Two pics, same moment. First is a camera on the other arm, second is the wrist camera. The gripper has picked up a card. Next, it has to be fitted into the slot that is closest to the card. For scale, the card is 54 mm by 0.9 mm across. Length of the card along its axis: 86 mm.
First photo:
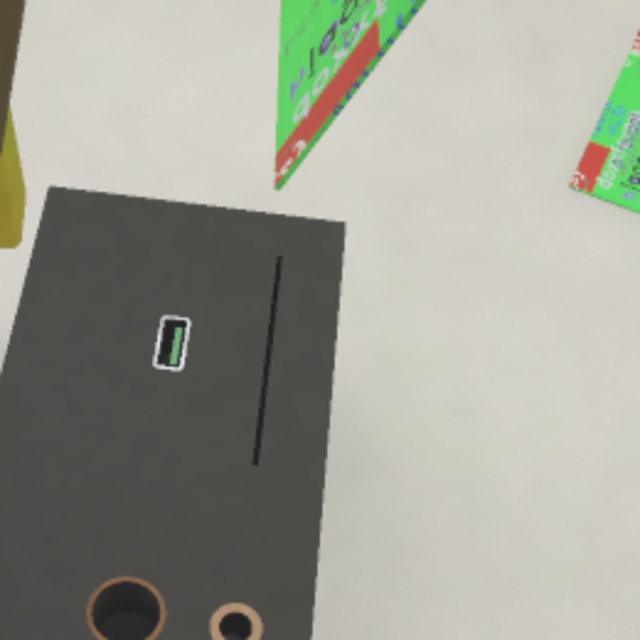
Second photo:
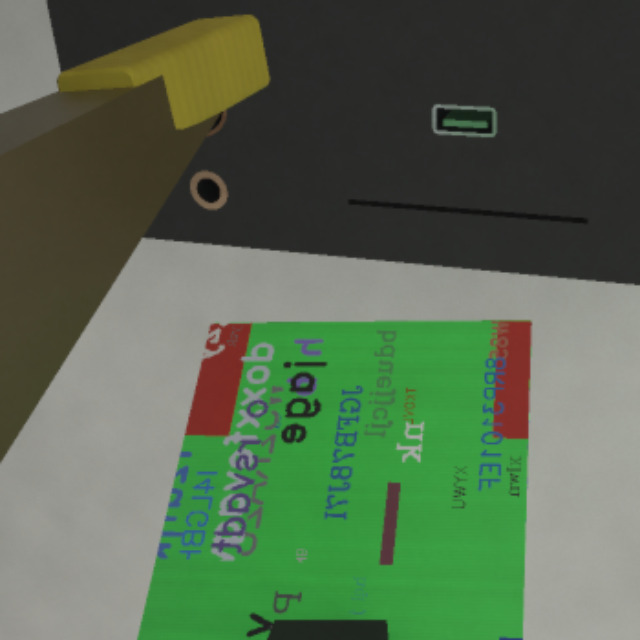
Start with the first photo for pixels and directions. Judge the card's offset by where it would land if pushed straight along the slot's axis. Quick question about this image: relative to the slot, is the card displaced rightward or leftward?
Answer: It's displaced leftward.
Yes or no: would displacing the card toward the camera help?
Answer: No
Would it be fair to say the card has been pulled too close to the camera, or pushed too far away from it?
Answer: pulled
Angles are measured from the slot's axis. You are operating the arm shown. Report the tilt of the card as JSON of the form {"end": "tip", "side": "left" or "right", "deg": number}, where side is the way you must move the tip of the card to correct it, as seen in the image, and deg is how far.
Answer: {"end": "tip", "side": "right", "deg": 27}
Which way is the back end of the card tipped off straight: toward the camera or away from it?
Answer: The back end is tipped away from the camera.
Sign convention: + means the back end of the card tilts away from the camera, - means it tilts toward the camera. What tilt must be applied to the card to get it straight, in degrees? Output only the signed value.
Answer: -11
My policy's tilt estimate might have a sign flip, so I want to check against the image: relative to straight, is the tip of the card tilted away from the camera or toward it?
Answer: The tip is tilted toward the camera.
